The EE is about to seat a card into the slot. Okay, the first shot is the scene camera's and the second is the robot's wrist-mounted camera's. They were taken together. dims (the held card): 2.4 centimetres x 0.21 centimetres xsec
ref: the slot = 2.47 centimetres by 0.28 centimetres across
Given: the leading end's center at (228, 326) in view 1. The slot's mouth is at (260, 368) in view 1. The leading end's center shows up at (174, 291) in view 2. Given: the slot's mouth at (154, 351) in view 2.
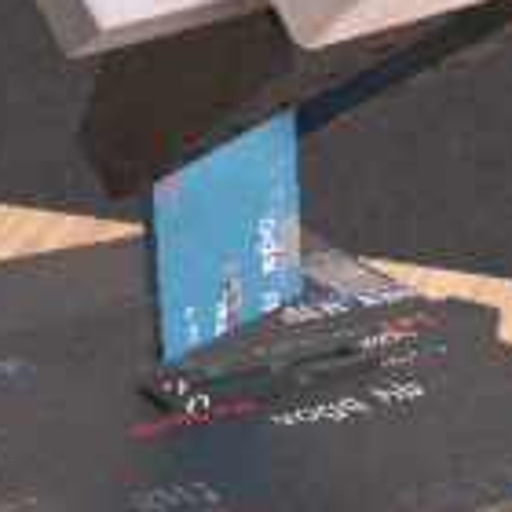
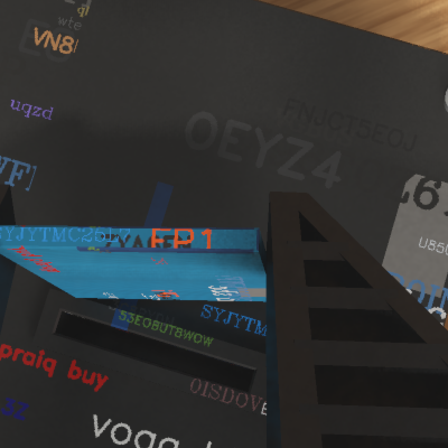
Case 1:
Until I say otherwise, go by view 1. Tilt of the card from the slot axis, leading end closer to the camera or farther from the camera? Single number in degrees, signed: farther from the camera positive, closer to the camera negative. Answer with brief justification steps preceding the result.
If it were straight, the card would be seen about 68° from end-on
It's seen about 66° from end-on
Its back end leans 68 - 66 = 2° closer to the camera, so its leading end points farther from the camera
So: +2
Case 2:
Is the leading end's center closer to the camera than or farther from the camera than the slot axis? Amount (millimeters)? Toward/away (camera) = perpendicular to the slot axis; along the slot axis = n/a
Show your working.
Leading end at (228, 326), slot at (260, 368)
Gap along the axis ≈ 2.3 mm
Pushed straight in, it lands at (227, 344)
Its miss has a component of 21.8 px farther from the camera
Scale that way ≈ 3.38 px/mm
Offset = 21.8 / 3.38 = 6.4 mm
So: Farther, 6.4 mm
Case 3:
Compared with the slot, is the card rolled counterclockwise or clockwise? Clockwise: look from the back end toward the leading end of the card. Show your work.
Across its leading end, its midline runs from (221, 324) to (235, 328)
Matched to the slot, that would run from (223, 323) to (233, 329)
So it's rolled about 15° counterclockwise
So: Counterclockwise
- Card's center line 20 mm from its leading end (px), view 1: (219, 164)
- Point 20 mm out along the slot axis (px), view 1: (269, 203)
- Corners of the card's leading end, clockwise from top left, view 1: (151, 359), (288, 290), (302, 294), (165, 364)
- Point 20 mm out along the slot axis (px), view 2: (137, 345)
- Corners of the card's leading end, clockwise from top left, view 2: (77, 280), (275, 284), (274, 302), (76, 298)
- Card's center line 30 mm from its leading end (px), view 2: (126, 242)
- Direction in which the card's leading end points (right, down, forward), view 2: [0.11, 0.17, 0.98]
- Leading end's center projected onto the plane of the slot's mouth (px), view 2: (175, 293)
